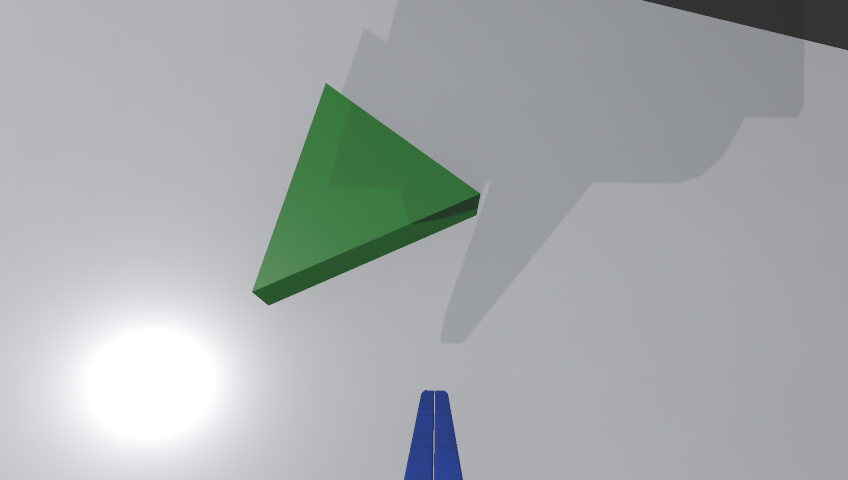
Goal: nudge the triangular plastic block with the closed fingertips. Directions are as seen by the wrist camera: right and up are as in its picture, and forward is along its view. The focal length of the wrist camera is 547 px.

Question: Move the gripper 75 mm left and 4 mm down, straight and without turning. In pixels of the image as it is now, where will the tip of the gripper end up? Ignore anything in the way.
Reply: (153, 411)

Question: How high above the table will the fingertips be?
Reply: 9 mm

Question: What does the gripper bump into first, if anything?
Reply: Nothing
